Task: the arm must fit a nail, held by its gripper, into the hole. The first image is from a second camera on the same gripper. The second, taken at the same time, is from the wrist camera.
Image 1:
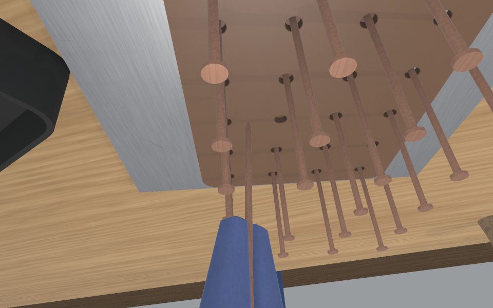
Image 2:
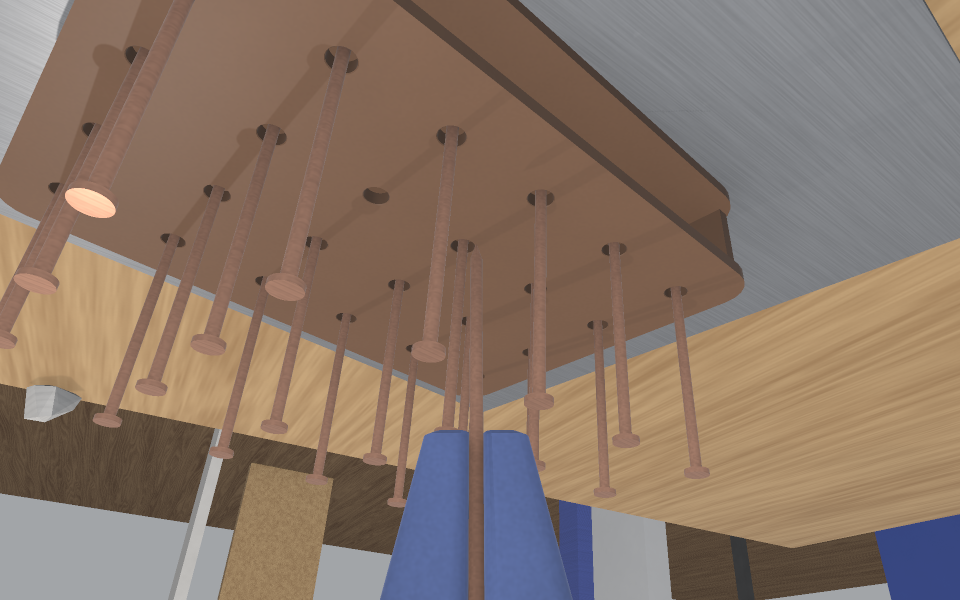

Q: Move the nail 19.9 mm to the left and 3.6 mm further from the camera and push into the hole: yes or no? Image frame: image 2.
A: No. Swing the nail's tail end 3° to the left and 2° further from the camera, pivoting on its leading end. Then make that move, and slide it straight in.
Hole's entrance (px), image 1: x=280, y=119
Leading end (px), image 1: x=248, y=120
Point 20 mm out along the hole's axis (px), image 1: x=287, y=161
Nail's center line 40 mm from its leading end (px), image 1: x=248, y=228
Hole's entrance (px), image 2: x=376, y=196
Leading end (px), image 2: x=476, y=245
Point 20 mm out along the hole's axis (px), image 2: x=361, y=281
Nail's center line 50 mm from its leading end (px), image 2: x=476, y=518
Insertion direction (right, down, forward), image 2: [0.06, -0.85, 0.53]
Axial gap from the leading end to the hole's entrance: 11.2 mm
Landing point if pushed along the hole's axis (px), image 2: x=479, y=198
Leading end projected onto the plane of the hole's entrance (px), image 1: x=245, y=97
